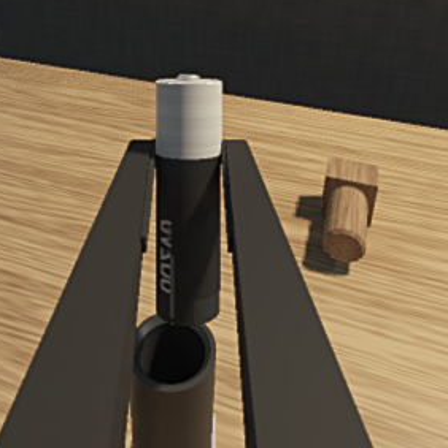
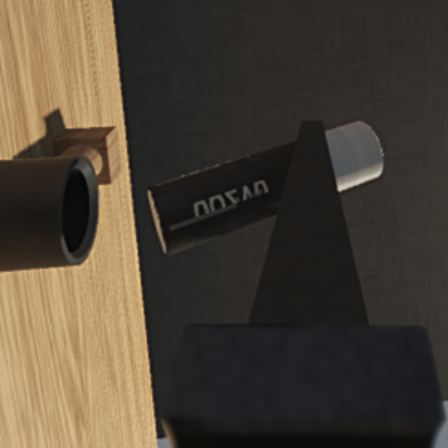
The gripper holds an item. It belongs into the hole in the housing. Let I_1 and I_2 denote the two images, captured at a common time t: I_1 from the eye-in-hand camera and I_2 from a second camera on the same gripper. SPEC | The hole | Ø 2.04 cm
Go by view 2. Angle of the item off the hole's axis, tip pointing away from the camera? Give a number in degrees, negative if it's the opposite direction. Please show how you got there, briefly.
If it were straight, the item would be seen about 78° from end-on
It's seen about 93° from end-on
Its tail end leans 93 - 78 = 15° farther from the camera, so its tip points closer to the camera
Answer: -15
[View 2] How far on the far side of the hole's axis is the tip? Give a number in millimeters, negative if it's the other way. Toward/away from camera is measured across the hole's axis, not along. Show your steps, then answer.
View 2: tip at [156, 221], hole at [81, 209]
View 1: tip at [187, 309], hole at [172, 347]
Let g be the gap along the axis, d the offset away from view 2's camera, and s the offset downward in view 2
s ≈ 4.3 mm
In view 2 it looks 17.3 mm out along the axis: 0.94 g + 0.33 d - 0.01 s = 17.3
In view 1 it looks 4.5 mm across the axis (right is positive): 0.73 d + 0.69 s = 4.5
Solving: g = 17.7 mm, d = 2.1 mm
Answer: 2.1
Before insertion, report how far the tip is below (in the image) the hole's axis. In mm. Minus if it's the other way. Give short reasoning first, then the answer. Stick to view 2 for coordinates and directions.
Tip at [156, 221], hole at [81, 209]
Gap along the axis ≈ 17.7 mm
Pushed straight in, it lands at [83, 226]
Its miss has a component of 17.9 px down in the image
Scale that way ≈ 4.13 px/mm
Offset = 17.9 / 4.13 = 4.3 mm
Answer: 4.3
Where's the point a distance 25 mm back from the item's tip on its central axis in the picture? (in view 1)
[188, 222]
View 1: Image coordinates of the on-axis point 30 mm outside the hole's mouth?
[171, 272]
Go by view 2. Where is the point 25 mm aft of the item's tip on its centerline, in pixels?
[248, 189]
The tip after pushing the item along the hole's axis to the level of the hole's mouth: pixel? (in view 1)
[187, 352]
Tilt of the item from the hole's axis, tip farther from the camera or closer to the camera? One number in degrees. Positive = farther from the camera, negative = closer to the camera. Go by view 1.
-21
